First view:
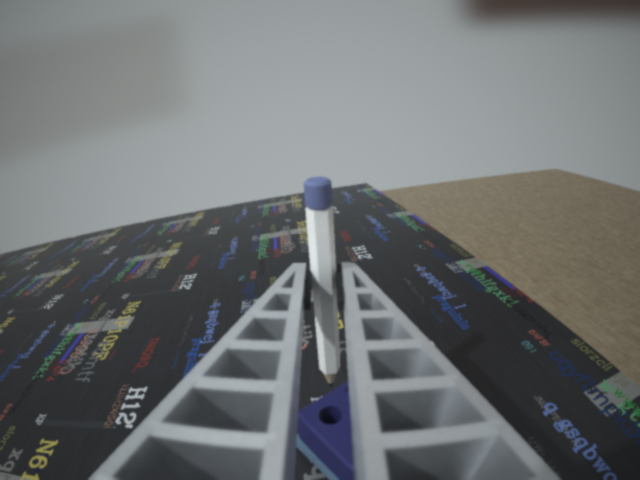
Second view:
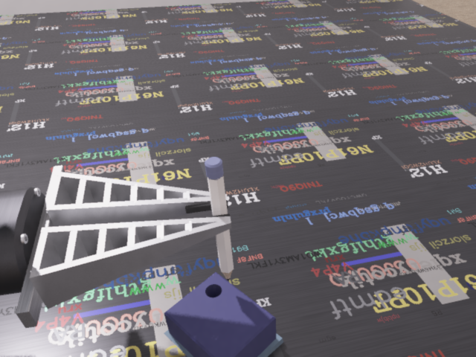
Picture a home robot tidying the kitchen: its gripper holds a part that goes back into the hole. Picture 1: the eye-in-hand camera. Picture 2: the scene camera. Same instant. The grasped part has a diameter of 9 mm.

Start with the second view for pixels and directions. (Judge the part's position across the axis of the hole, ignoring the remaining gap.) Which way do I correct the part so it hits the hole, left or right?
left
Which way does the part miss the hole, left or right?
right
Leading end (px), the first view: (331, 385)
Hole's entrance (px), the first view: (330, 415)
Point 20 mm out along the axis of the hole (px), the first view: (328, 386)
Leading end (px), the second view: (228, 280)
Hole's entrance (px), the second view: (213, 290)
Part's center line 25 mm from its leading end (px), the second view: (224, 253)
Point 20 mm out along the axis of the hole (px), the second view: (210, 270)
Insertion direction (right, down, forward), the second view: [0.07, 0.78, 0.62]
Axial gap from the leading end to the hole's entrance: 9.1 mm
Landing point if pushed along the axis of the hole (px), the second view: (229, 289)
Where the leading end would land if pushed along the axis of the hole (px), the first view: (331, 398)
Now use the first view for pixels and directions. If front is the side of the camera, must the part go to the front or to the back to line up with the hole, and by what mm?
To the front, 10.2 mm.
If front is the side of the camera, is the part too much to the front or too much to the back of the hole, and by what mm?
Too much to the back, 10.2 mm.
